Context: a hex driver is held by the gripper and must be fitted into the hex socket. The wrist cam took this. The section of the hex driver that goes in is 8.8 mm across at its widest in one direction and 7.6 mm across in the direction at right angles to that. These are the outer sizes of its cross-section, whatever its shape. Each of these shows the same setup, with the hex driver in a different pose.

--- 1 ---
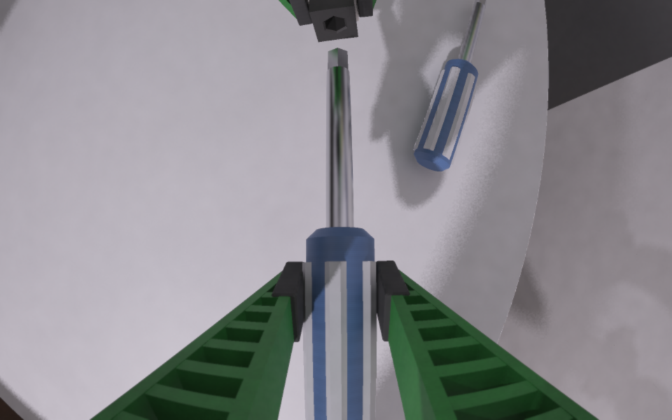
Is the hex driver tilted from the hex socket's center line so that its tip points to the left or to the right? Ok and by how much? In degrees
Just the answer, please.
Right, 3°
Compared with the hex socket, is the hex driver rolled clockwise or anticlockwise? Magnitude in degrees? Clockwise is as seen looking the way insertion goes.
Clockwise, 7°
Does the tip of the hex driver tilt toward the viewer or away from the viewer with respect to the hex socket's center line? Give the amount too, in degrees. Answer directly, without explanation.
Away, 2°
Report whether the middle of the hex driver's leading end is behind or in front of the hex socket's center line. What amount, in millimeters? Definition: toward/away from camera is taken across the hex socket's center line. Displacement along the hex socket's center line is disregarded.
Behind, 1.8 mm
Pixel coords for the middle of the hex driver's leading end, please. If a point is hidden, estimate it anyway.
(337, 53)
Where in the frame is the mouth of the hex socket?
(335, 24)
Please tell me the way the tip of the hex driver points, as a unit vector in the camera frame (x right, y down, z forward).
[-0.01, -0.98, 0.20]

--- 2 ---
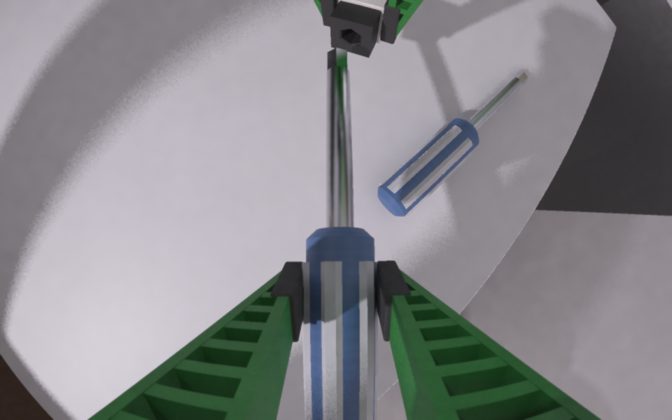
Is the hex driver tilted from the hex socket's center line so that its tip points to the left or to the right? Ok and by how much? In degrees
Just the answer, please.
Left, 21°
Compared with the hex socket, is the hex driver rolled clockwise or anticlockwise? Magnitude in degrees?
Anticlockwise, 7°
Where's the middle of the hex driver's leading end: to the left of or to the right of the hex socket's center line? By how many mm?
Left, 1.4 mm
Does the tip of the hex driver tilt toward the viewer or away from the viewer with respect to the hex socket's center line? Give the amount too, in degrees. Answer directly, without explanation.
Away, 7°
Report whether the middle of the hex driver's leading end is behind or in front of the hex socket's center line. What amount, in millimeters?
In front, 1.0 mm
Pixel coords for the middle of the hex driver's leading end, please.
(337, 53)
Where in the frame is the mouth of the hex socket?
(350, 37)
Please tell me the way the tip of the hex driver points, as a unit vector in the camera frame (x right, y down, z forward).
[-0.01, -0.98, 0.20]

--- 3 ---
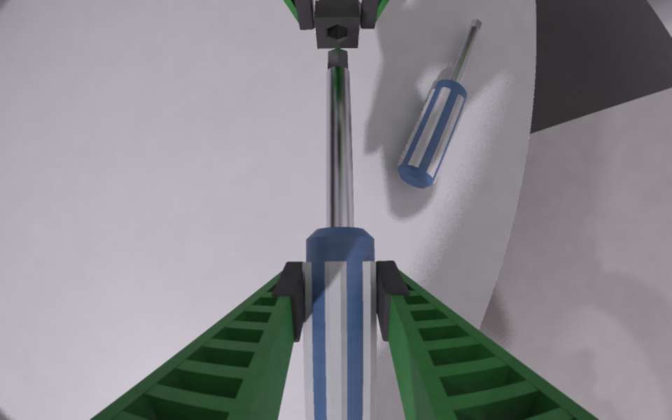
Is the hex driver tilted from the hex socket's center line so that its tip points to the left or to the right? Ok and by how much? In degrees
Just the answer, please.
0°
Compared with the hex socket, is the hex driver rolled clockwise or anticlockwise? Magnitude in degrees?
0°
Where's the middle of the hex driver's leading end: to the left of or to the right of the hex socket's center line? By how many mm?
0.0 mm
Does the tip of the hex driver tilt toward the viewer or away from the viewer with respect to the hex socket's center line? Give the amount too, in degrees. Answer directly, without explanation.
0°
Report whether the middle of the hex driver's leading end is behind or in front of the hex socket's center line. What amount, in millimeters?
0.0 mm
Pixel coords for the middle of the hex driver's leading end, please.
(337, 53)
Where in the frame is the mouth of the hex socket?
(337, 33)
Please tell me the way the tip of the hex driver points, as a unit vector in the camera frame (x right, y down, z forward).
[-0.01, -0.98, 0.20]

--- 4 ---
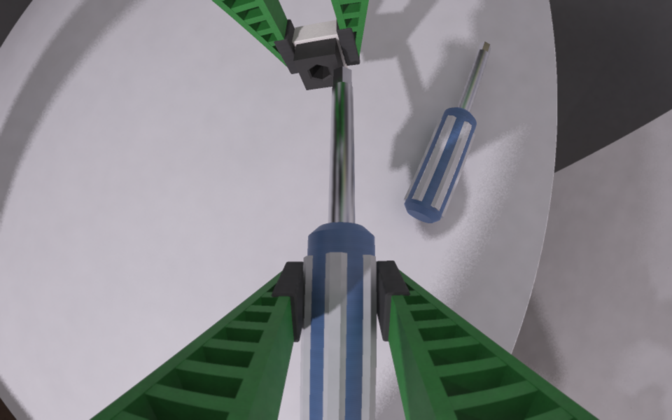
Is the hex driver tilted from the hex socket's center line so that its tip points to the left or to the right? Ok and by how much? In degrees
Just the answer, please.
Left, 1°
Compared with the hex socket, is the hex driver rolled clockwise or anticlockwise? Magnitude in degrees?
Clockwise, 11°
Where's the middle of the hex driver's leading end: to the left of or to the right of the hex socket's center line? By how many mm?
Right, 9.8 mm
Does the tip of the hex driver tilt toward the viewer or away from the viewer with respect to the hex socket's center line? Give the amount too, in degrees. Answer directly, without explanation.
0°
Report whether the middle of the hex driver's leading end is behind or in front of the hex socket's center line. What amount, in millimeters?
In front, 1.9 mm
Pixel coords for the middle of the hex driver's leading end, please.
(342, 72)
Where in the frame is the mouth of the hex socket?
(319, 73)
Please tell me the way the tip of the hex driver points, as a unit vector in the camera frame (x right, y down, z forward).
[0.02, -0.94, 0.34]
